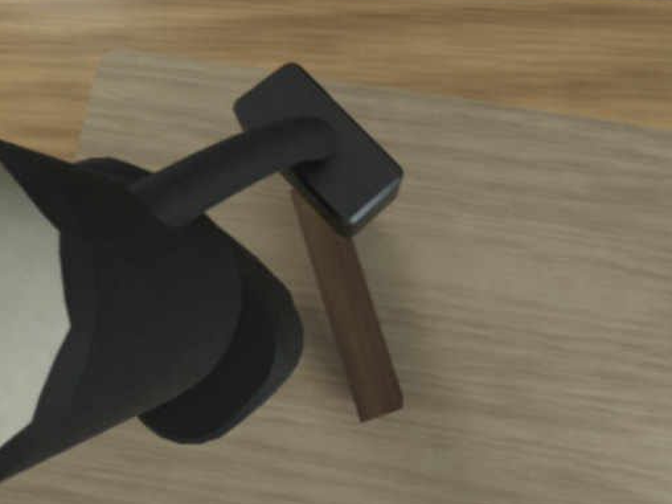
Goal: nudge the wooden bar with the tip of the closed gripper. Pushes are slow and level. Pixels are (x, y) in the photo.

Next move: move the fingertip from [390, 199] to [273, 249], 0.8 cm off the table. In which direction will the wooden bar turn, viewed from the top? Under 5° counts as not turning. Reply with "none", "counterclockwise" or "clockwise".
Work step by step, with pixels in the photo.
In the photo, it goes mostly left.
The center of mass is at [347, 296].
The push's line passes above the center of mass.
Pushing left, above the center of mass, turns it counterclockwise.
Answer: counterclockwise
